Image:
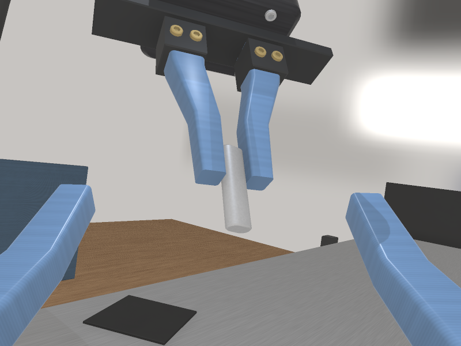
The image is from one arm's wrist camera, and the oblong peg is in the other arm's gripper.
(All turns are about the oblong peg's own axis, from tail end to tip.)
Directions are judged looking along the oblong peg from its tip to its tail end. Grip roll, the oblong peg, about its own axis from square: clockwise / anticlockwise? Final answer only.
Clockwise
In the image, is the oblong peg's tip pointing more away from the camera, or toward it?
Toward
